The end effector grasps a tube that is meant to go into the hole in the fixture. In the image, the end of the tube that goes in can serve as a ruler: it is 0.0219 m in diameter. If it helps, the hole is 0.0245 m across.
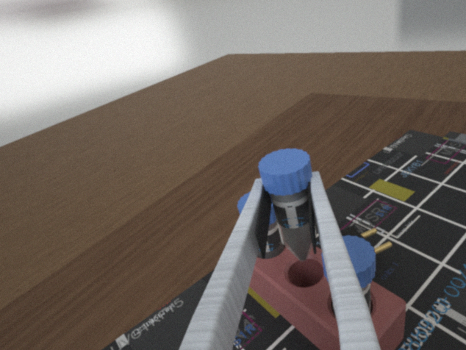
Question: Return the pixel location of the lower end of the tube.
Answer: (303, 258)
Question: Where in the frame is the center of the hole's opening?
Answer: (305, 270)
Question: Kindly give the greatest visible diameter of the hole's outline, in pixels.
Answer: 37 px
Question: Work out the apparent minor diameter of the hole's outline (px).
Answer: 28 px
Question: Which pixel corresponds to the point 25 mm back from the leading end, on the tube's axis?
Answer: (297, 229)
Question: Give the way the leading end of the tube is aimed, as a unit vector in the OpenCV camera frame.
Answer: [0.16, 0.81, 0.56]
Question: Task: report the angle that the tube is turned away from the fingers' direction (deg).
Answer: 90 degrees
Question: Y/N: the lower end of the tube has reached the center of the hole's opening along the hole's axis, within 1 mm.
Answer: no
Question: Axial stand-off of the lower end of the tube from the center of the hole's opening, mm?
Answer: 10 mm
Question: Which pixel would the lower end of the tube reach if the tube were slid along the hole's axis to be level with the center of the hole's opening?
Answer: (305, 269)
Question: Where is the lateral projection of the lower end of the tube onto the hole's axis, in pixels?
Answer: (303, 259)
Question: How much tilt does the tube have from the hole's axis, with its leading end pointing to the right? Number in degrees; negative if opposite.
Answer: 1
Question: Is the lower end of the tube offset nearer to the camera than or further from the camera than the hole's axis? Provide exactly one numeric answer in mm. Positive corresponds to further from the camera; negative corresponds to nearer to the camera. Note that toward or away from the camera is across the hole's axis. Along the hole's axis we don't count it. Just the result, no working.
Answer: 1
